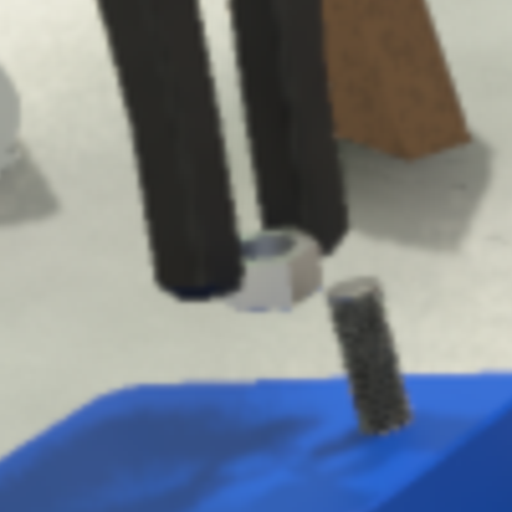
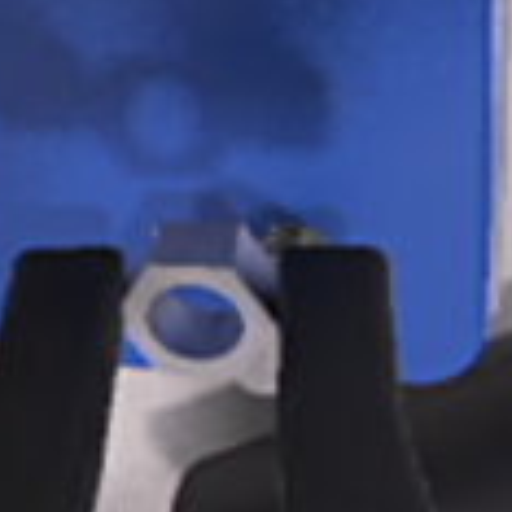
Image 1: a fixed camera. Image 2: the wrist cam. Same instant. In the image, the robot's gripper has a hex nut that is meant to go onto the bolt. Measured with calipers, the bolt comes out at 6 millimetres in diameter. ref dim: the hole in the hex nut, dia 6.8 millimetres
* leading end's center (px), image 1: [269, 294]
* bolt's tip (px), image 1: [351, 286]
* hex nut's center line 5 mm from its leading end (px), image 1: [263, 248]
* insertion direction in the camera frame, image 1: [0.26, 0.90, 0.35]
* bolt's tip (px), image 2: [265, 361]
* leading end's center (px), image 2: [206, 274]
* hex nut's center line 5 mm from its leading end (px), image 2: [194, 322]
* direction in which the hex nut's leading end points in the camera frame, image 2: [0.13, -0.53, 0.84]
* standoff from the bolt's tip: 0.9 mm
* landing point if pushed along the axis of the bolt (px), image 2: [209, 267]
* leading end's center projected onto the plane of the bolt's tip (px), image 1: [271, 302]

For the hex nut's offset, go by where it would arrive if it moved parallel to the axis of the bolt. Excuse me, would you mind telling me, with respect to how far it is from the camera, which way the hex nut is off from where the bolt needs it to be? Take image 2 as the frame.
Too near the camera

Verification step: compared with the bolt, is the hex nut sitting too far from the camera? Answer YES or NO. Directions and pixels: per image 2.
NO

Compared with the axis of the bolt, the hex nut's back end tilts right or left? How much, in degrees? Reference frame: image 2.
2 degrees right

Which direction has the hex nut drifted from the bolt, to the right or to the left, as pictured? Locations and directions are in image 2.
It has drifted to the left.

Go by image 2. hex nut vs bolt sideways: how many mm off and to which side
5.7 mm, left

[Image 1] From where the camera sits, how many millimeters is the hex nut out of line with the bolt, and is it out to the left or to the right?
8.2 mm, to the left
